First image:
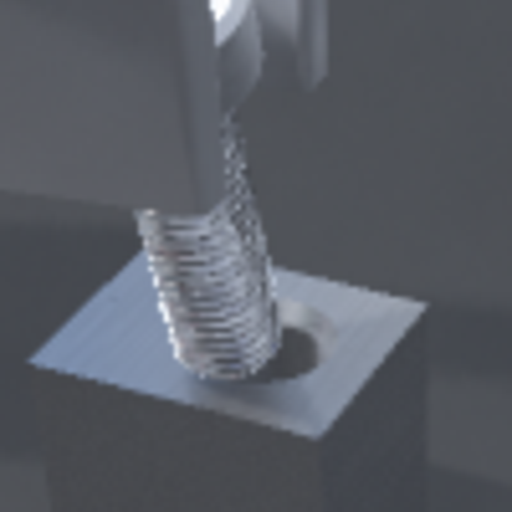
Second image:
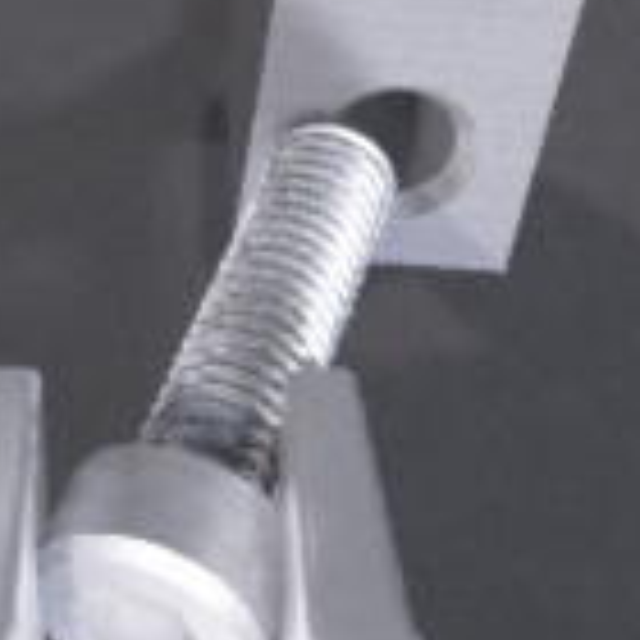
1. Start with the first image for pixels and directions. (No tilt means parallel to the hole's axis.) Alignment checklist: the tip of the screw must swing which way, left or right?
left

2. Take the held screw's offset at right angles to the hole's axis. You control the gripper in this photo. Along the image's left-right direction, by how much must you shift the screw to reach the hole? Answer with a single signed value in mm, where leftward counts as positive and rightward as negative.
-3.7 mm

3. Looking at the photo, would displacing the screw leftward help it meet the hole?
No

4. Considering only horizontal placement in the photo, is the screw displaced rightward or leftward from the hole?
It's displaced leftward.

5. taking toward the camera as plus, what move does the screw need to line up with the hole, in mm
-4.8 mm

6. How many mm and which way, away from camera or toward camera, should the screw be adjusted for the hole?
4.8 mm away from the camera.

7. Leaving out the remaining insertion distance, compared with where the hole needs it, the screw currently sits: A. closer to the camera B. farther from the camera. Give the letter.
A

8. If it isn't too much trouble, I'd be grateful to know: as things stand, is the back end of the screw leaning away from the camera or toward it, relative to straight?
Toward
